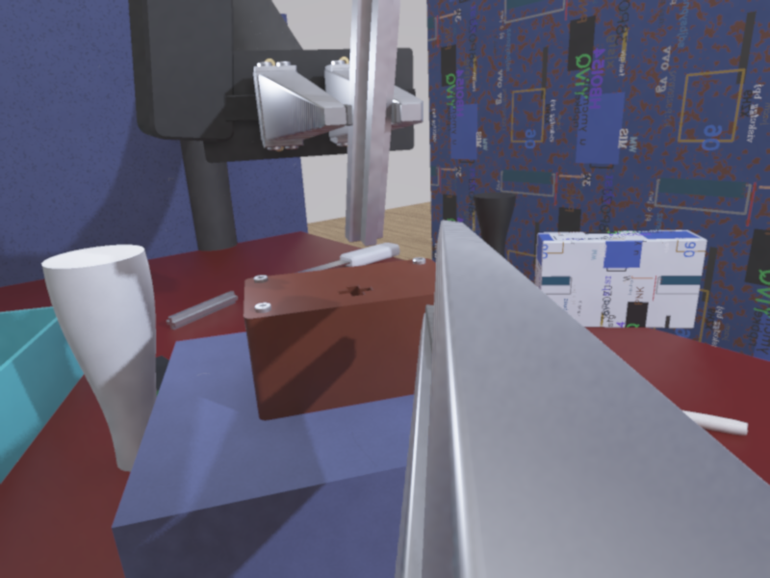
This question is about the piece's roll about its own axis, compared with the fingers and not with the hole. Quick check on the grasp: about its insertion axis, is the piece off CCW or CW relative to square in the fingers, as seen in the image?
CCW

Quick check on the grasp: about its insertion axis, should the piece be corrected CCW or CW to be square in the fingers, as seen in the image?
CW

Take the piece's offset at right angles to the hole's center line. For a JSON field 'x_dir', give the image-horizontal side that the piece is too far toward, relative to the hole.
right

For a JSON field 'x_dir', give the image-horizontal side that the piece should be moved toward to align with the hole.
left

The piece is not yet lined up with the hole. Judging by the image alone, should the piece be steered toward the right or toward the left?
Toward the left

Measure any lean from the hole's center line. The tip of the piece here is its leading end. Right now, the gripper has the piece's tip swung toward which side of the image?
Left

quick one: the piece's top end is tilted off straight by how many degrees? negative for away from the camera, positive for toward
+14°

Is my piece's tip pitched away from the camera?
Yes.

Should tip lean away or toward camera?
toward

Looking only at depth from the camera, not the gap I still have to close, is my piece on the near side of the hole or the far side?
It's on the near side.

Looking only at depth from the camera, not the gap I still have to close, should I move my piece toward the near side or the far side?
Toward the far side.

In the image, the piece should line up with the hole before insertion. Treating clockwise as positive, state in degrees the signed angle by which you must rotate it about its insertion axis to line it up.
+10°
